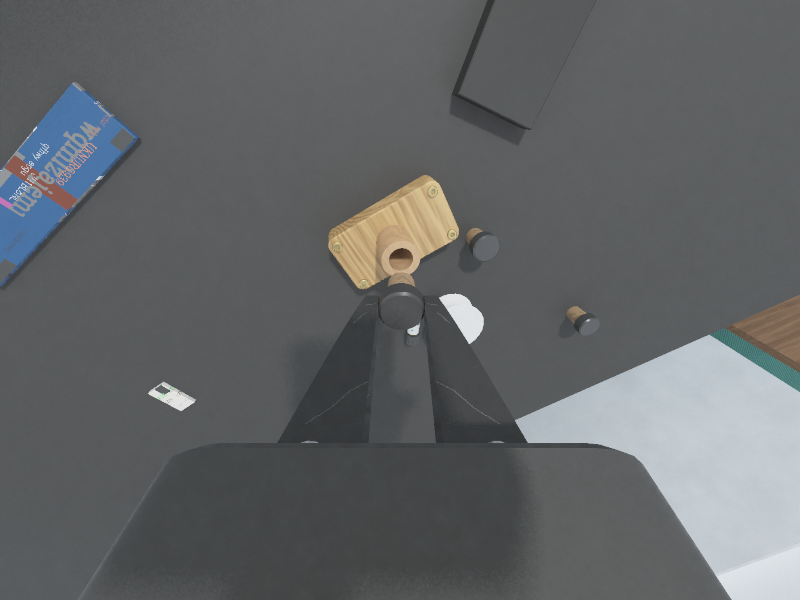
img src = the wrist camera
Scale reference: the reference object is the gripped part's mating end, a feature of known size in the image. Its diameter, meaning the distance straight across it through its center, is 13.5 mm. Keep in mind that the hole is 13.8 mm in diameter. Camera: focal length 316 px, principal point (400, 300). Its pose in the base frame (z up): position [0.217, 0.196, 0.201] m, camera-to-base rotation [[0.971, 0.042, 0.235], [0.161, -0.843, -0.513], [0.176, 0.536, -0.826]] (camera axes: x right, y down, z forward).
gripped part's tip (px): (401, 283)
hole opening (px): (401, 259)
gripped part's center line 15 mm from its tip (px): (401, 301)
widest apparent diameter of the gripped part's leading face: 26 px
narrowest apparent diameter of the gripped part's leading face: 23 px
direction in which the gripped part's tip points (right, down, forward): [0.00, -0.55, 0.84]
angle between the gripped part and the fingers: 0°
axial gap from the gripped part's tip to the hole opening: 33 mm
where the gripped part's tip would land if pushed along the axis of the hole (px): (390, 253)
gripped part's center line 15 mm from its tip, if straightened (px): (407, 301)
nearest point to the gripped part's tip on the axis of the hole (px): (413, 290)
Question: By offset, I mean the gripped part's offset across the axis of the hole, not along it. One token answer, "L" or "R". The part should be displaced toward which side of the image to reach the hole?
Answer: R
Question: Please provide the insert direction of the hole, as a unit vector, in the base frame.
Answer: [0.00, 0.00, -1.00]
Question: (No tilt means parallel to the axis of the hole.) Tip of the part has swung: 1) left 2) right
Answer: 2
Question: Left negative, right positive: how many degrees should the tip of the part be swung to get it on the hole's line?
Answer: -10°
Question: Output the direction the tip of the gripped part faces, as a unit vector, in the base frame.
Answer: [0.17, 0.03, -0.98]
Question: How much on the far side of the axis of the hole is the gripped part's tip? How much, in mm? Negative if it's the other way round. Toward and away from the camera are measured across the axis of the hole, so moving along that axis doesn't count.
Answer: -6
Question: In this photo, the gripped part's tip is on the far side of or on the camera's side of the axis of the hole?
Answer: camera's side
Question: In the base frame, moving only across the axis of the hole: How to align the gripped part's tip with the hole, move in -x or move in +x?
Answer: +x
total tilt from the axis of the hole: 10°
